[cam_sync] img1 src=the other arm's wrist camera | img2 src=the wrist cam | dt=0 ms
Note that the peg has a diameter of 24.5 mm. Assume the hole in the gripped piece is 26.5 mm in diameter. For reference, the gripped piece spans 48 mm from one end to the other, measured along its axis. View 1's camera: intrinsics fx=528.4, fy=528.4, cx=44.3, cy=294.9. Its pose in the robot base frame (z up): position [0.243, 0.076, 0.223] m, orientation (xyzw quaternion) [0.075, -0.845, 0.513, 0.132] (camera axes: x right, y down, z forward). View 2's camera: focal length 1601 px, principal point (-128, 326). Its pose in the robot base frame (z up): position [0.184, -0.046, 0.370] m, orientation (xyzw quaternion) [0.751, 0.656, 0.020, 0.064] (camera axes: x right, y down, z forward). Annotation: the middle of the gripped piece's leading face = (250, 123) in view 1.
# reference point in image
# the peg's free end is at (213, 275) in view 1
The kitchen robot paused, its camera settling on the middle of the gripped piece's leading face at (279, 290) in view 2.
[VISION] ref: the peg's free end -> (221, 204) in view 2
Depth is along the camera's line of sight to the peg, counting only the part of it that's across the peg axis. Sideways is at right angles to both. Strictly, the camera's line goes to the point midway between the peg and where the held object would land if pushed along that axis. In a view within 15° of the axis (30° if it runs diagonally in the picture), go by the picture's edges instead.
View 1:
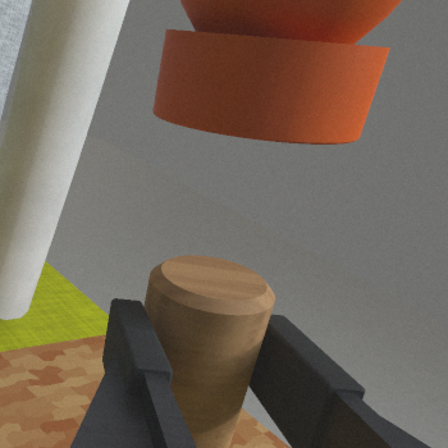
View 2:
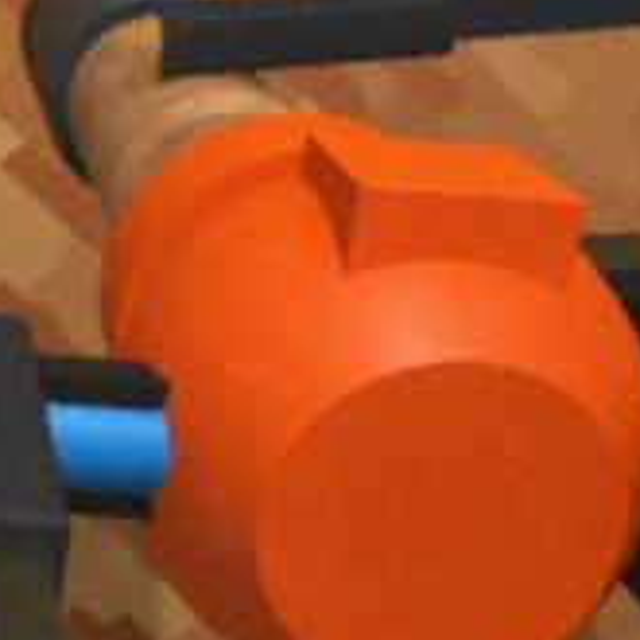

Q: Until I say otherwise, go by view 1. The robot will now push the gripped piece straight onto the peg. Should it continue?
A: Yes. It's lined up and straight, so slide it straight on.
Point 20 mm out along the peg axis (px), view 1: (237, 176)
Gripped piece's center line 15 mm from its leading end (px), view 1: (274, 26)
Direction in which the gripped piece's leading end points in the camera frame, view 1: [-0.07, 0.88, 0.46]
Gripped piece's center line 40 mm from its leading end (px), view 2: (403, 475)
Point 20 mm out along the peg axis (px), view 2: (259, 259)
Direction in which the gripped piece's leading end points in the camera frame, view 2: [0.02, -0.34, 0.94]
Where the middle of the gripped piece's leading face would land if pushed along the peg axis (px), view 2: (221, 204)
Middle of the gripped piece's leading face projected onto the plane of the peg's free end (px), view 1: (213, 275)
